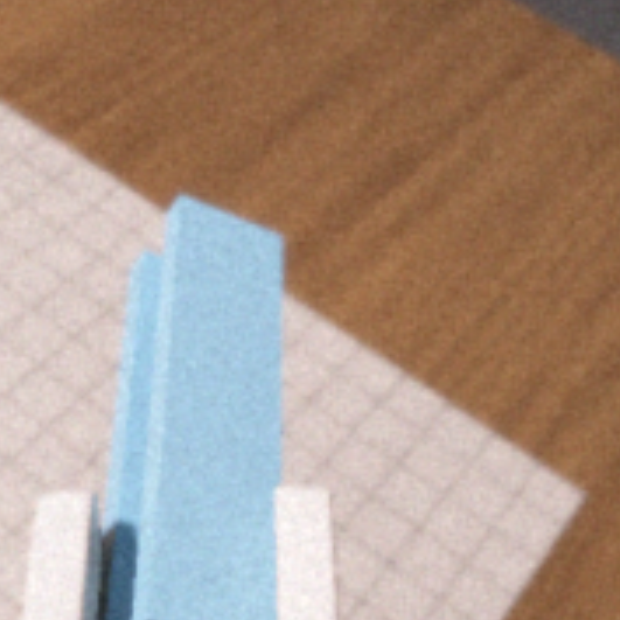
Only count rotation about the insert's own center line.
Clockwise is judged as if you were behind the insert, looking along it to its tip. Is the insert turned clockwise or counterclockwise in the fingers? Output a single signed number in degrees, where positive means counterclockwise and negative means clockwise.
-28.7
